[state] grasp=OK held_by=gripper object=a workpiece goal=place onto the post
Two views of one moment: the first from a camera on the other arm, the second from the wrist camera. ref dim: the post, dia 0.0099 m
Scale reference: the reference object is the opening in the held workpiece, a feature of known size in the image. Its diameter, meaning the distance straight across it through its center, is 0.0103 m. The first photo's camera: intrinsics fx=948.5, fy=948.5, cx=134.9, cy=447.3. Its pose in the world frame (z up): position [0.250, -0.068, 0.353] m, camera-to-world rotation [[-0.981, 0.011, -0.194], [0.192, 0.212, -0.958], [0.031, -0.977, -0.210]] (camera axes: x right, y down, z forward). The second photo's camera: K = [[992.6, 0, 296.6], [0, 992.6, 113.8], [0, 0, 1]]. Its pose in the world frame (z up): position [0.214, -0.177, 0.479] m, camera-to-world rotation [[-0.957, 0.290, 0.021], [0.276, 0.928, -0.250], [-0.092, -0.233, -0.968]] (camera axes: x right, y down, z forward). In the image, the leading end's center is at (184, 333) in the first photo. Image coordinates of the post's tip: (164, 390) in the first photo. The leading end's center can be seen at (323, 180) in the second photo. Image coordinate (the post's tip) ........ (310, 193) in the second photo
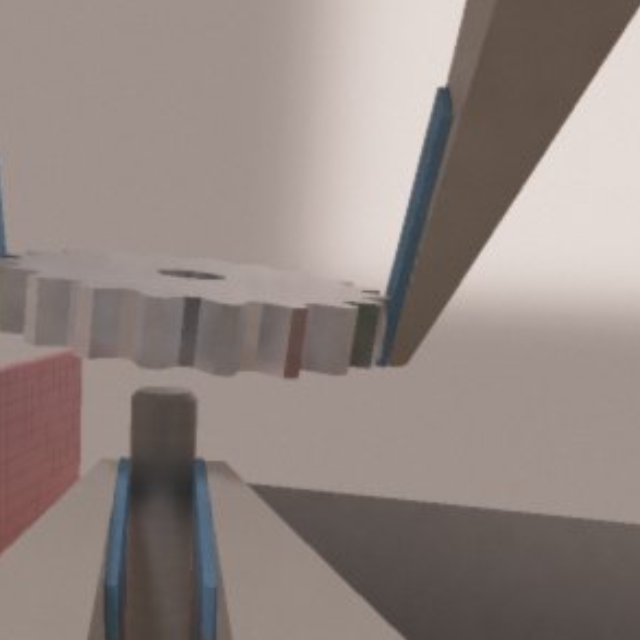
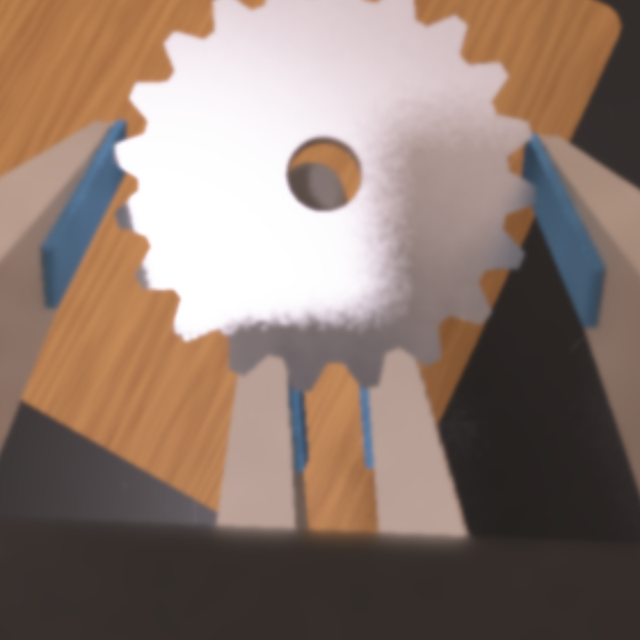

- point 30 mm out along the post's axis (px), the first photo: (171, 179)
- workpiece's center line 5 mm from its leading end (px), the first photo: (187, 299)
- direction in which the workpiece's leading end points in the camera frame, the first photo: [-0.09, 0.95, 0.29]
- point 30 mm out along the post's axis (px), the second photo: (289, 154)
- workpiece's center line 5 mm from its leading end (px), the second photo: (323, 176)
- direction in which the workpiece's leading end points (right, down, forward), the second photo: [0.02, 0.16, 0.99]
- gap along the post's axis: 0.84 cm
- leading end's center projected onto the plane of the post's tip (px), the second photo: (327, 189)
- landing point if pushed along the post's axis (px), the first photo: (182, 390)
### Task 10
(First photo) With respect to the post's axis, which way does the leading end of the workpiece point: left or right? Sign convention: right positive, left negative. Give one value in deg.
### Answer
-4.1
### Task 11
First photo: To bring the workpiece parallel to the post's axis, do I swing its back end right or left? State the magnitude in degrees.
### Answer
left, 4.1 degrees
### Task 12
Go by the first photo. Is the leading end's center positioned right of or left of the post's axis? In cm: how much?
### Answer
right, 0.25 cm
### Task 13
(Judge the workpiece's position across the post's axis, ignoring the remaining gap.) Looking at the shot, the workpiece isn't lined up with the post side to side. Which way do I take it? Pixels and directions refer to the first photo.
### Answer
Left
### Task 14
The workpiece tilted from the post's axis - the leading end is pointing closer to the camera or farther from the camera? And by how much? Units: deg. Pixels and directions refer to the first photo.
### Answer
farther, 4.5 degrees
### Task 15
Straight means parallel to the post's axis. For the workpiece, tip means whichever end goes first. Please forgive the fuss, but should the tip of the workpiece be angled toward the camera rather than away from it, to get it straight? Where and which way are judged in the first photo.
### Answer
Yes
